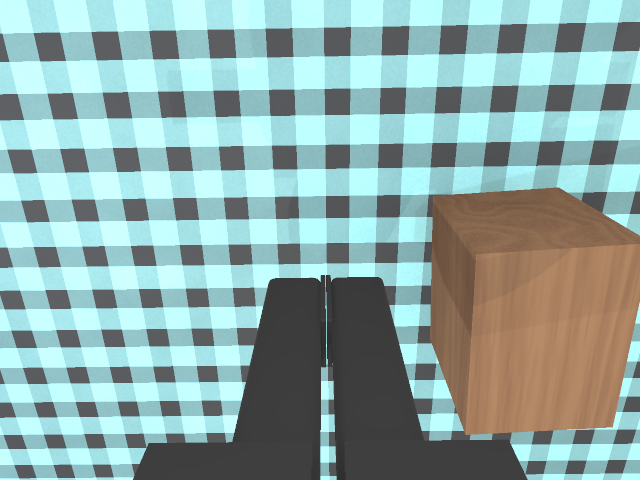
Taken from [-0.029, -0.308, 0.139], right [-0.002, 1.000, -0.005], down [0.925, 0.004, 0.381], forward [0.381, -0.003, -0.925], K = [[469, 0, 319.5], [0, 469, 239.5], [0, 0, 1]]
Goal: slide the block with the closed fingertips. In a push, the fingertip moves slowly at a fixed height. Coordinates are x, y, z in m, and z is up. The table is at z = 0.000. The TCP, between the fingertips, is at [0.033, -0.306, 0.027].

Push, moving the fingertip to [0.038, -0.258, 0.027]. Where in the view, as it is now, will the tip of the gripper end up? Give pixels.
[502, 312]

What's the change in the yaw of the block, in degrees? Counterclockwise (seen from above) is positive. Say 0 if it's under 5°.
0

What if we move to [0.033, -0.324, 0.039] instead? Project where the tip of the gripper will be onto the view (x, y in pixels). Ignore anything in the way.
[254, 319]

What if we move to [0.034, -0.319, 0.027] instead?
[278, 297]

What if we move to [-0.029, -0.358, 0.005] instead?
[133, 46]
